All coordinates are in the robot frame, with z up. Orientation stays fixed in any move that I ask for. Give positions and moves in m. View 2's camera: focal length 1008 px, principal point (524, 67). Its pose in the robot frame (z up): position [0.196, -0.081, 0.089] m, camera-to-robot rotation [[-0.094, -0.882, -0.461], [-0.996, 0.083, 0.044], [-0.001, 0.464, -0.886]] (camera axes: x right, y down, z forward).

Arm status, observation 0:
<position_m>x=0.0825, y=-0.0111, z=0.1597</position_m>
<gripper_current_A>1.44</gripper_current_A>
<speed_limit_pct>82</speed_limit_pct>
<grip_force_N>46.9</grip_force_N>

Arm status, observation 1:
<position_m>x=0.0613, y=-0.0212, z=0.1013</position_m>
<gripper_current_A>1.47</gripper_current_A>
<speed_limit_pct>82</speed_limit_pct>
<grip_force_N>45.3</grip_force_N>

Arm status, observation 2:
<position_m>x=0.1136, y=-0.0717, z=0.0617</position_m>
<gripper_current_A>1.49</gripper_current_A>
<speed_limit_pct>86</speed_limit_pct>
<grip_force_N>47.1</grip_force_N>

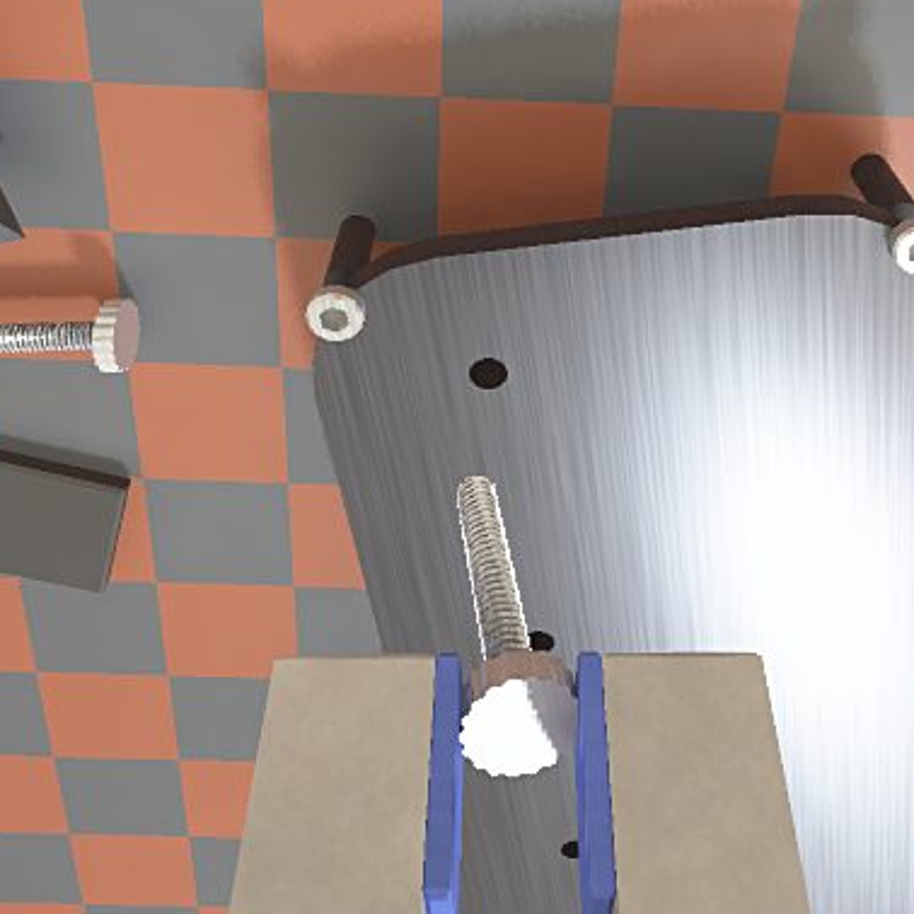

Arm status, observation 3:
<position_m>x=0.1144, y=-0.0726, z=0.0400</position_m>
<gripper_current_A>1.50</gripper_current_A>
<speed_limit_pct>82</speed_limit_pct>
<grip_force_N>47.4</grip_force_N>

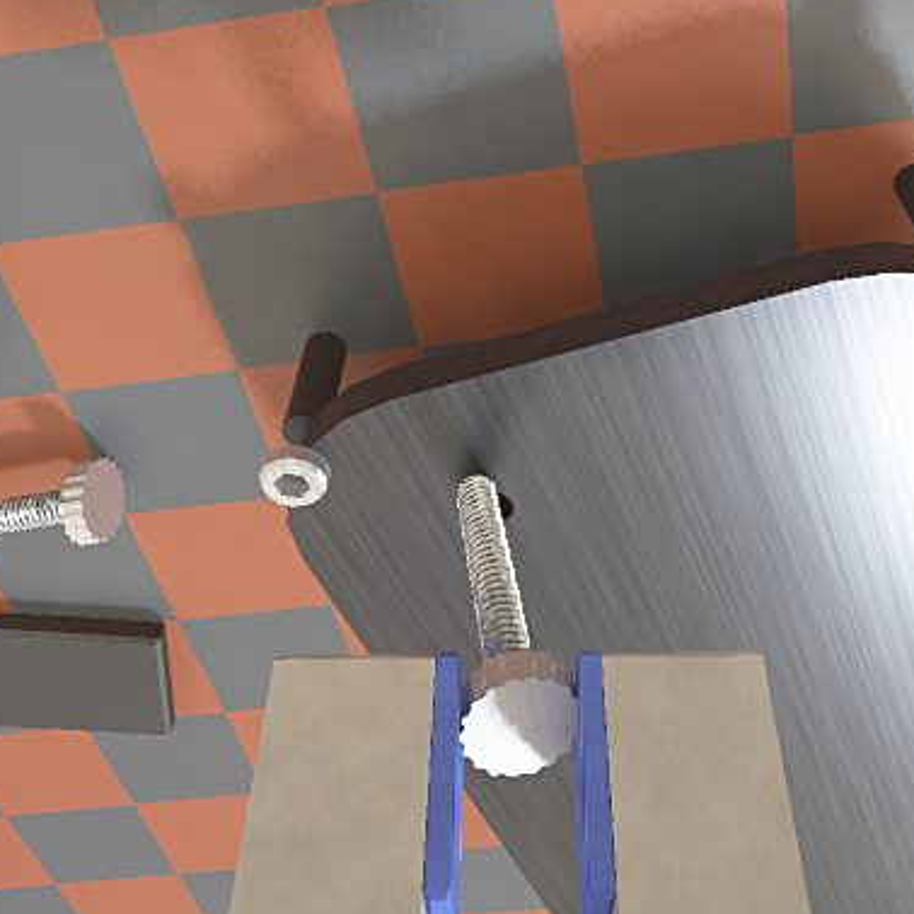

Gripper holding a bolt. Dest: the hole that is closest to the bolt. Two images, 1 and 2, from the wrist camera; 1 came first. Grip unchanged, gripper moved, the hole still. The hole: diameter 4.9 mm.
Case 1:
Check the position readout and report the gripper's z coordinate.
0.0400
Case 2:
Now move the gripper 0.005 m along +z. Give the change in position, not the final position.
x=0.0000, y=0.0000, z=0.0050
